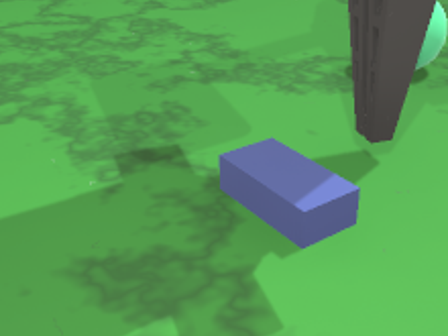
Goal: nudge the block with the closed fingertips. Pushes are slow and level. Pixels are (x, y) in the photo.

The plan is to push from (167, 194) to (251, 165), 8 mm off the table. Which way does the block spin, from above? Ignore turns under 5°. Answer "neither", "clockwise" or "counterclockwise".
clockwise
